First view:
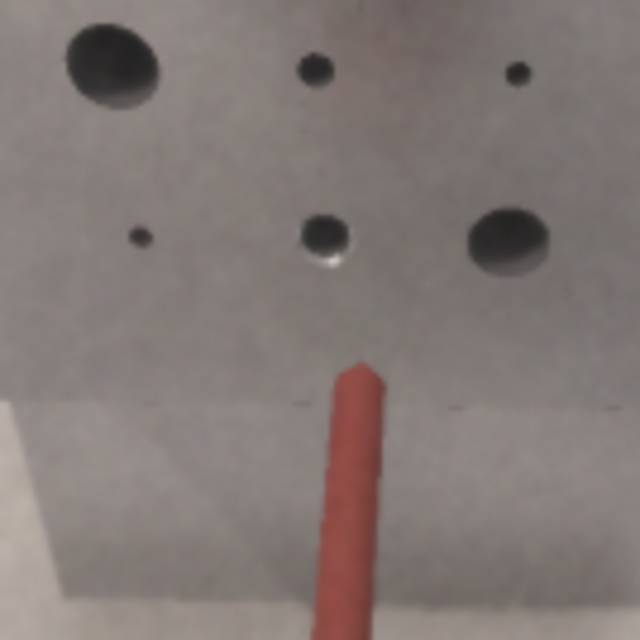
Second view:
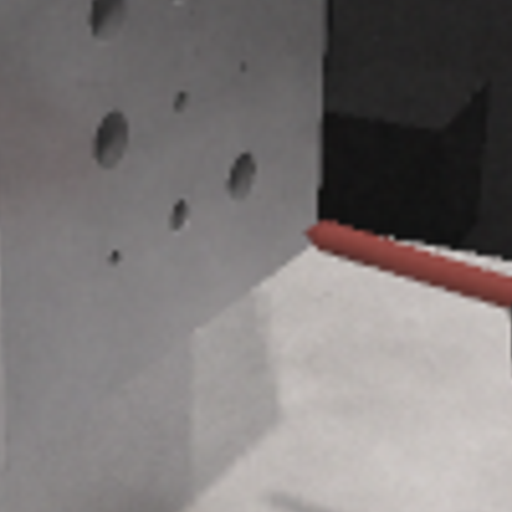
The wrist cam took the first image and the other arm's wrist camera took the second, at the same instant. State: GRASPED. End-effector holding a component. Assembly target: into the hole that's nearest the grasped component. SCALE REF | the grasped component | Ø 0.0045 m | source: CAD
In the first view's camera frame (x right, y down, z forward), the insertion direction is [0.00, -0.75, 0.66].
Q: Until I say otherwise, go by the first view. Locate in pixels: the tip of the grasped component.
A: [361, 365]
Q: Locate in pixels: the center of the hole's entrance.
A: [325, 240]
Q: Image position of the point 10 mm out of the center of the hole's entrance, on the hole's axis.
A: [318, 306]
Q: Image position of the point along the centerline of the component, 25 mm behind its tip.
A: [344, 590]
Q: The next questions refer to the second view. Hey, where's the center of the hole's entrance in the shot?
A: [181, 216]
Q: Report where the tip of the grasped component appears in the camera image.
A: [306, 231]
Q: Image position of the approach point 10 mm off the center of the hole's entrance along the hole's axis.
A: [239, 231]
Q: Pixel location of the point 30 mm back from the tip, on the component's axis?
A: [496, 289]
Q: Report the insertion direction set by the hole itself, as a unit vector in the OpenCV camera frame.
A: [-0.87, -0.26, 0.43]
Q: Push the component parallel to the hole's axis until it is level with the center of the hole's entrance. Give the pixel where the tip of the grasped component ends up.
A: [196, 203]
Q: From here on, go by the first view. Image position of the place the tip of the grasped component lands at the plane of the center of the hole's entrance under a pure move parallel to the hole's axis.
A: [369, 237]
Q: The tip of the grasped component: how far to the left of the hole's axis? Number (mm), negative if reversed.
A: -4
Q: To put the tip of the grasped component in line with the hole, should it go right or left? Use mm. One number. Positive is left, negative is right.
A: 4
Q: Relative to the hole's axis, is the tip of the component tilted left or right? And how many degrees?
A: 0°
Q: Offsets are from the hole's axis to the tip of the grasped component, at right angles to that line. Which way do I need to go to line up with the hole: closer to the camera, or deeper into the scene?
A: Deeper into the scene.
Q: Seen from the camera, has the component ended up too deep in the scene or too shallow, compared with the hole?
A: Too shallow
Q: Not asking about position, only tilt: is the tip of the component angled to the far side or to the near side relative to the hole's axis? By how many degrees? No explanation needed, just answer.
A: near side, 3°
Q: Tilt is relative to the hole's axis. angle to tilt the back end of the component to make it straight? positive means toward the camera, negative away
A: +3°
